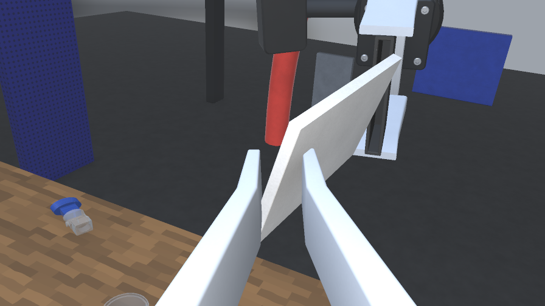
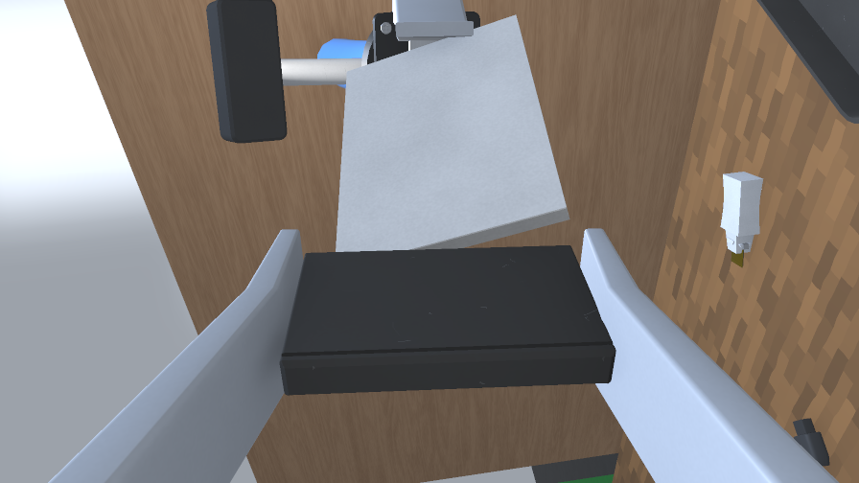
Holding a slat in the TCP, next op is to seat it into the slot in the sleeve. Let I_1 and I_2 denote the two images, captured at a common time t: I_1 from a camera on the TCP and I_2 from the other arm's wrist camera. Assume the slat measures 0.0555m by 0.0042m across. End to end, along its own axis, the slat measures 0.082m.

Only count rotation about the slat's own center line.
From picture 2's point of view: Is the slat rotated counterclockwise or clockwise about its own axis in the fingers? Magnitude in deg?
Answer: counterclockwise, 20°

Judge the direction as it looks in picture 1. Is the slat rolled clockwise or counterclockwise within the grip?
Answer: clockwise

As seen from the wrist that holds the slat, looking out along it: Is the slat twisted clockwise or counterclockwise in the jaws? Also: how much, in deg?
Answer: clockwise, 20°
